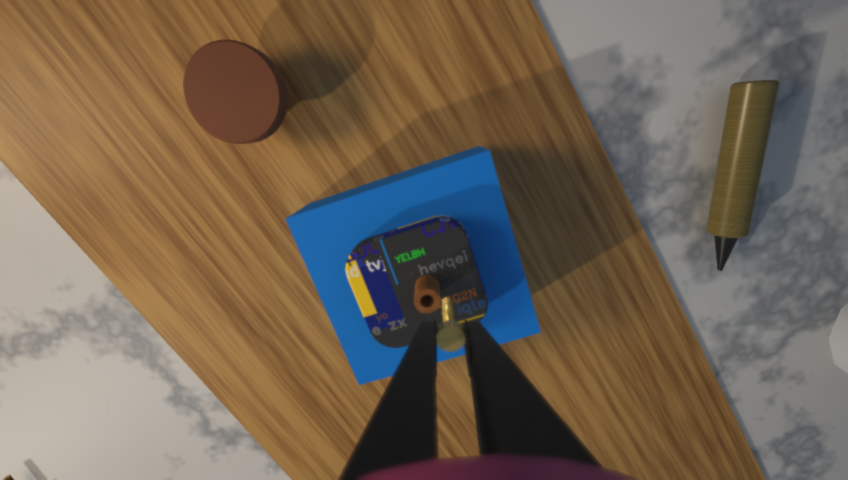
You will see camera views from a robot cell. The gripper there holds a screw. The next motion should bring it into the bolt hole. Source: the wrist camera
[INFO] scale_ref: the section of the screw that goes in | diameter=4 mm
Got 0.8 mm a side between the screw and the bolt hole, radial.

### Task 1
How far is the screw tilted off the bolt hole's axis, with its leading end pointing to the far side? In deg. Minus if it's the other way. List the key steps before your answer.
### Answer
If it were straight, the screw would be seen about 24° from end-on
It's seen about 28° from end-on
Its back end leans 28 - 24 = 4° to the far side, so its leading end points to the near side
Answer: -4

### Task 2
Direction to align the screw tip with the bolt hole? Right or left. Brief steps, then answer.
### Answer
Leading end at (446, 302), bolt hole at (427, 301)
Gap along the axis ≈ 7.3 mm
Pushed straight in, it lands at (446, 294)
Its miss has a component of 19.3 px right
Scale that way ≈ 2.55 px/mm
Offset = 19.3 / 2.55 = 7.6 mm
Answer: left

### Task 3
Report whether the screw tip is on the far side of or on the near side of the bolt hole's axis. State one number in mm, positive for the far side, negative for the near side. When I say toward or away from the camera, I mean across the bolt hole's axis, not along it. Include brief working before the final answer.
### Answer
Leading end at (446, 302), bolt hole at (427, 301)
Gap along the axis ≈ 7.3 mm
Pushed straight in, it lands at (446, 294)
Its miss has a component of 6.3 px to the near side
Scale that way ≈ 2.35 px/mm
Offset = 6.3 / 2.35 = 2.7 mm
Answer: -2.7

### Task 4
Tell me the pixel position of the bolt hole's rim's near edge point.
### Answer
(426, 294)

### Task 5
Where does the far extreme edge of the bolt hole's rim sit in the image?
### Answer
(427, 307)

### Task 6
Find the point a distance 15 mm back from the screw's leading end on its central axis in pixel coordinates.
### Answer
(449, 323)

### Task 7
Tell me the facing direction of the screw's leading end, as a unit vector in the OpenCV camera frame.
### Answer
[-0.01, -0.35, 0.94]

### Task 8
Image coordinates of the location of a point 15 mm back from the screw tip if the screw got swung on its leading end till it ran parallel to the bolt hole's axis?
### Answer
(448, 320)
